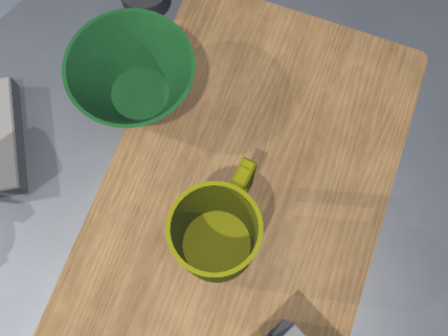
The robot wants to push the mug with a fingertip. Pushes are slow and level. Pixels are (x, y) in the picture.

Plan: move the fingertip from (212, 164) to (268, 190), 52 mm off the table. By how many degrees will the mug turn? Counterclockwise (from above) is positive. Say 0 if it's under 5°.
-20
